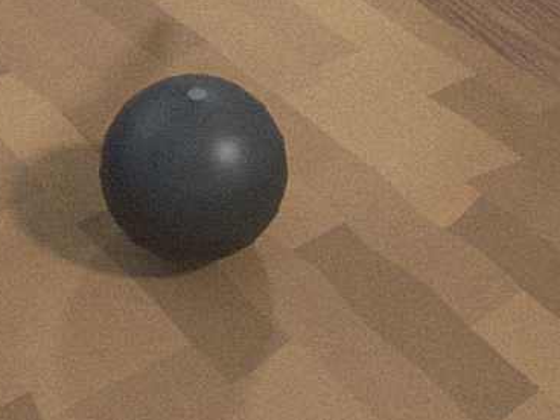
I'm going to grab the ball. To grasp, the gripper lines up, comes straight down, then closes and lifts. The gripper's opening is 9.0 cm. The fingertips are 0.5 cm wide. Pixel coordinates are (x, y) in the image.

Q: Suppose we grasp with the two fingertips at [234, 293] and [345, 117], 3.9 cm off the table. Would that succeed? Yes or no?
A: No
